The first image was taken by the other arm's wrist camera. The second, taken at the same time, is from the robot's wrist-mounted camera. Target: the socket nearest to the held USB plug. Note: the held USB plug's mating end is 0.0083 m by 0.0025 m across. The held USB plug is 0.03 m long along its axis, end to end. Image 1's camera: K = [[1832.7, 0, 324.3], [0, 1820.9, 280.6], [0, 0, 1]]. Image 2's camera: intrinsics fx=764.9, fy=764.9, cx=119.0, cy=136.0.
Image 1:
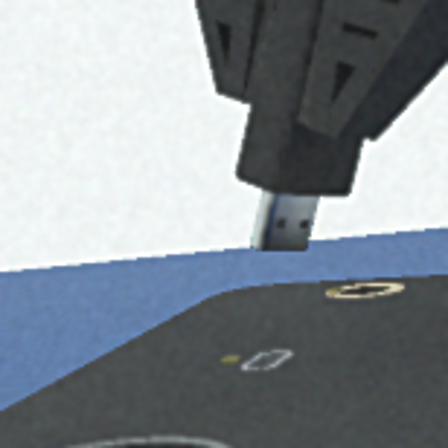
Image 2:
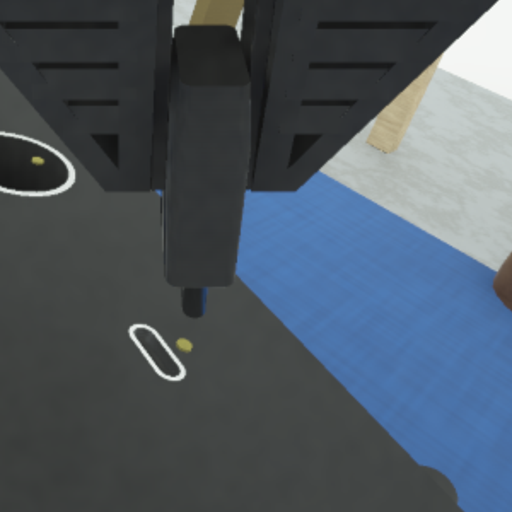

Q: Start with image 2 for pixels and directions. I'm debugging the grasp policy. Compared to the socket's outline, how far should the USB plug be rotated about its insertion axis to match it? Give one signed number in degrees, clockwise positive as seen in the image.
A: -29°
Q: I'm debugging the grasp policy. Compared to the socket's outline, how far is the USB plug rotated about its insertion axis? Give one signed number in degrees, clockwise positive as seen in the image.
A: 29°
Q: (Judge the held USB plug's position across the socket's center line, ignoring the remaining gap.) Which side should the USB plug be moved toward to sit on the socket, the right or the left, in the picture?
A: left
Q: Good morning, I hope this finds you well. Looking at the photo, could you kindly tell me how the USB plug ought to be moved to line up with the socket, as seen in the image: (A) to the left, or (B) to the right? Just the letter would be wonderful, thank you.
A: A
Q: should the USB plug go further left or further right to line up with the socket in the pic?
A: further left
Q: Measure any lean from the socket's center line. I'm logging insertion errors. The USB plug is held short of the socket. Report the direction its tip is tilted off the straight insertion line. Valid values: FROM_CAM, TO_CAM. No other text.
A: FROM_CAM
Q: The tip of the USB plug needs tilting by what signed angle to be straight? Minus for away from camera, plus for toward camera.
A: +15°
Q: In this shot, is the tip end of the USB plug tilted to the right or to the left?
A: It's tilted to the right.
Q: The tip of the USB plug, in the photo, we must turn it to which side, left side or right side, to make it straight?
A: left
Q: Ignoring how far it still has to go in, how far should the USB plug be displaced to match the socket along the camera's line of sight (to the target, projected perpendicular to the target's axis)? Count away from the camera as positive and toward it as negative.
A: +3.3 mm
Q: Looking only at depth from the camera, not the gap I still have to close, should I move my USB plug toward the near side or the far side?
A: Toward the far side.
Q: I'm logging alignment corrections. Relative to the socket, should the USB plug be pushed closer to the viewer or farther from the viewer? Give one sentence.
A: It should be pushed farther from the viewer.
